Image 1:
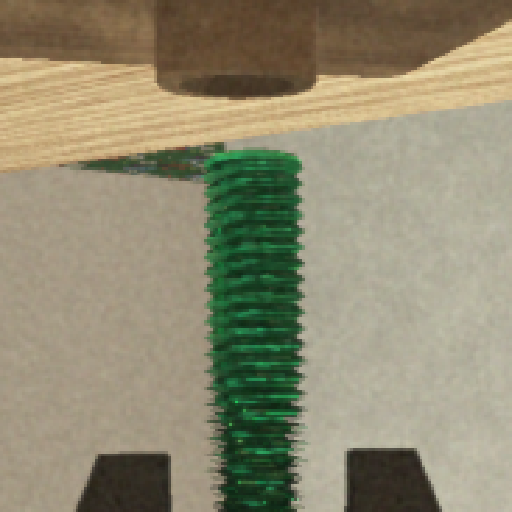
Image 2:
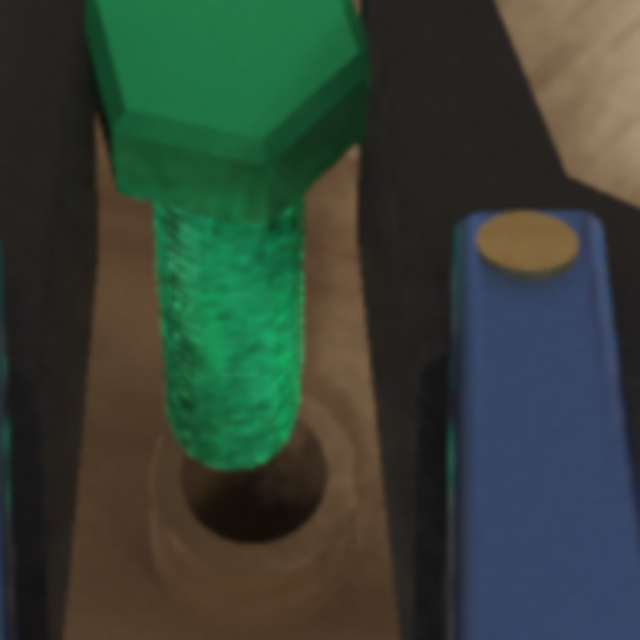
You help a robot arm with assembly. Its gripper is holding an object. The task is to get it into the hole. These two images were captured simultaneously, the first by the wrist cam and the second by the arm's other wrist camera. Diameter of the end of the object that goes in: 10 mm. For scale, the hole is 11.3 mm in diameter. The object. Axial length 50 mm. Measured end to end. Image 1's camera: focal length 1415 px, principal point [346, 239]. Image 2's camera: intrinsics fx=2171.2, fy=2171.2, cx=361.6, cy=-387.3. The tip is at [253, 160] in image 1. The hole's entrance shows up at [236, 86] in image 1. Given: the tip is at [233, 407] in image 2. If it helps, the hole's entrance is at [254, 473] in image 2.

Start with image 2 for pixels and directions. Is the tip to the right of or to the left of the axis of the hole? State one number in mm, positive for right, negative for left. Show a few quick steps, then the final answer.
Tip at [233, 407], hole at [254, 473]
Gap along the axis ≈ 7.2 mm
Pushed straight in, it lands at [233, 458]
Its miss has a component of 20.6 px left
Scale that way ≈ 13.17 px/mm
Offset = 20.6 / 13.17 = 1.6 mm
Answer: -1.6
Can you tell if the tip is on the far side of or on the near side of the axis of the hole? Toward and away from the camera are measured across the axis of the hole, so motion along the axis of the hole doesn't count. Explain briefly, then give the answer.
Image 2: tip at [233, 407], hole at [254, 473]
Image 1: tip at [253, 160], hole at [236, 86]
Let g be the gap along the axis, d the offset away from image 2's camera, and s the offset to the right in image 2
s ≈ -1.6 mm
In image 2 it looks 4.6 mm out along the axis: 0.48 g + 0.88 d + 0.01 s = 4.6
In image 1 it looks 7.3 mm out along the axis: 0.98 g + 0.18 d = 7.3
Solving: g = 7.2 mm, d = 1.3 mm
Answer: Far side
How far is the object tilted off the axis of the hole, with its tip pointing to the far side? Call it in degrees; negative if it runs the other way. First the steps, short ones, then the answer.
If it were straight, the object would be seen about 30° from end-on
It's seen about 25° from end-on
Its back end leans 30 - 25 = 5° to the near side, so its tip points to the far side
Answer: 5
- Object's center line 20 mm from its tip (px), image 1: [255, 361]
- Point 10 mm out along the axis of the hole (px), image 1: [237, 186]
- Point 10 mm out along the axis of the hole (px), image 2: [254, 402]
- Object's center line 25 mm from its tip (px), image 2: [230, 239]
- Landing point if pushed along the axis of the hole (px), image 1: [252, 88]
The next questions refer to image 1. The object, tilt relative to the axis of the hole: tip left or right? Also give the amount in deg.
0°
